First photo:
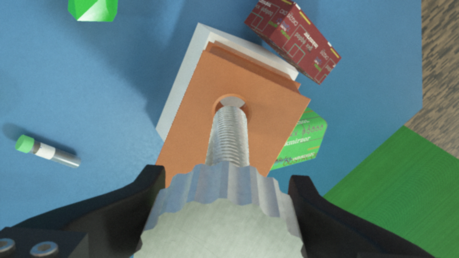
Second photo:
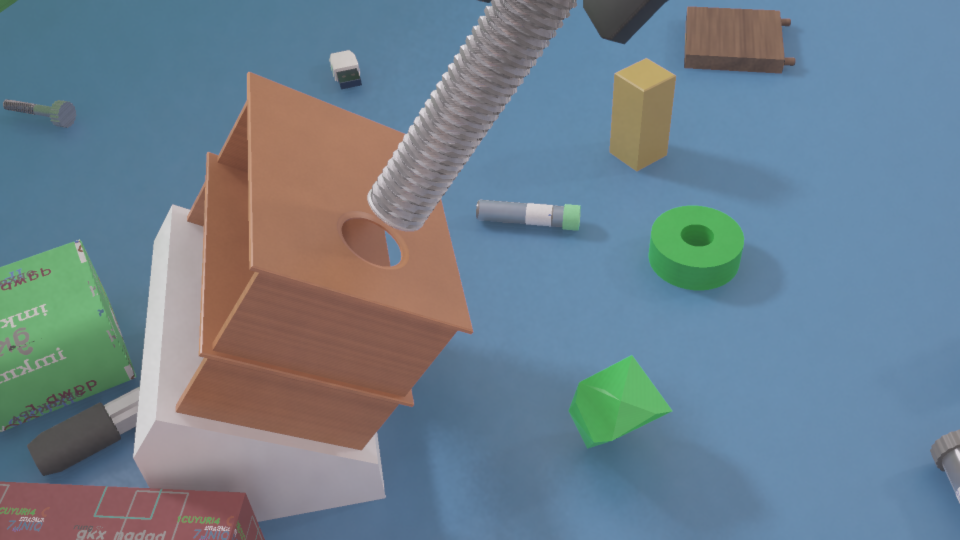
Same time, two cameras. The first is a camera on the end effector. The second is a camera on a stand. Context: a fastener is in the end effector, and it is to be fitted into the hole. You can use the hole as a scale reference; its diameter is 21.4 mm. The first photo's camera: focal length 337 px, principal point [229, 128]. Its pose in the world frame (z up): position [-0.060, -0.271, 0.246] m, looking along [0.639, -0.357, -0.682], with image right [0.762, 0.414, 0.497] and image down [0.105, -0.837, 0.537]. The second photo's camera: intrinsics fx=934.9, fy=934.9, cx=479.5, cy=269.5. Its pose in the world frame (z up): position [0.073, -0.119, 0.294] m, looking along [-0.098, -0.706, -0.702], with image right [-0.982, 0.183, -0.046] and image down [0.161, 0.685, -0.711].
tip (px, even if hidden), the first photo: [230, 120]
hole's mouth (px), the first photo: [231, 113]
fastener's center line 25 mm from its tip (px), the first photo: [229, 137]
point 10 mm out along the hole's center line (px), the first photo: [231, 118]
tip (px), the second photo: [394, 210]
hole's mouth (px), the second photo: [373, 239]
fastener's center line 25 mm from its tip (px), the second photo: [435, 150]
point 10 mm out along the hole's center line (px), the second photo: [388, 217]
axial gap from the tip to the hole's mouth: 13 mm
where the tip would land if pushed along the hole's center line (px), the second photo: [375, 239]
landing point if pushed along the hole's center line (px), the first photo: [230, 113]
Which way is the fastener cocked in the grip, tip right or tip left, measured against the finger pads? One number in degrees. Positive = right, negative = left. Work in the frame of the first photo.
0
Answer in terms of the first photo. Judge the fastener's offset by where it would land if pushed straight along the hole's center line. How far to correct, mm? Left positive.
-1 mm
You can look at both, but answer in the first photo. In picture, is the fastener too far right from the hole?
No
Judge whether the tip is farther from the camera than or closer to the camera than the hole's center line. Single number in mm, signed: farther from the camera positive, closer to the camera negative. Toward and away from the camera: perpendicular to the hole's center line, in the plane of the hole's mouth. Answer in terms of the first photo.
0
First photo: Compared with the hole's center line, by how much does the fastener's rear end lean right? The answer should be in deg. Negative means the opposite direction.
0
